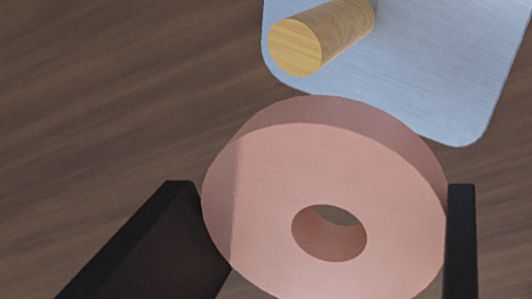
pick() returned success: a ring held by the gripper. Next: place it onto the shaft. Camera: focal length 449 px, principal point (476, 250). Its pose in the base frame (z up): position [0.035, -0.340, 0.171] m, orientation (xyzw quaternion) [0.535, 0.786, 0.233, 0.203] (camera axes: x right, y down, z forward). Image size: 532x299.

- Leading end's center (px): (342, 199)
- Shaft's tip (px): (294, 49)
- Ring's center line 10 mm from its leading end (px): (331, 229)
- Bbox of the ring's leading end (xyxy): [228, 94, 449, 276]
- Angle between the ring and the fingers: 0°
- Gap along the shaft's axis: 36.8 mm
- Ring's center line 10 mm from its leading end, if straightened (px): (326, 225)
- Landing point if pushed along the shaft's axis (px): (384, 133)
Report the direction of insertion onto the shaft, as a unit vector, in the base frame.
[0.00, 0.00, -1.00]
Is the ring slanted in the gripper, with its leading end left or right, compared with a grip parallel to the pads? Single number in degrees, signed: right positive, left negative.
0
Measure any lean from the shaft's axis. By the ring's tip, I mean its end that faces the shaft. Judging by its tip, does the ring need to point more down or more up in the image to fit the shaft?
down
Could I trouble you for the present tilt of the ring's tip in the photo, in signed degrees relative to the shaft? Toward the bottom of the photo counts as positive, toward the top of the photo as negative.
-5°
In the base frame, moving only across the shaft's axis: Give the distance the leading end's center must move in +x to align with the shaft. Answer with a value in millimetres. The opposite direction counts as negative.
-13.1
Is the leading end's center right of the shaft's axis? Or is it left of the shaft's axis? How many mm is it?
Right, 20.0 mm
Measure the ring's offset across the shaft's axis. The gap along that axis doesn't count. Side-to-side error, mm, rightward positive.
20.0 mm
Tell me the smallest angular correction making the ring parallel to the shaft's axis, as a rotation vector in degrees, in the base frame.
[6, -3, 0]
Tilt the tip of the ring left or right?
Right
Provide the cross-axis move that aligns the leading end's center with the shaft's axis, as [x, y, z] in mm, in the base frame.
[-13.1, -26.1, 0.0]
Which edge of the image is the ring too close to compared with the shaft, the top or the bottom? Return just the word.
bottom
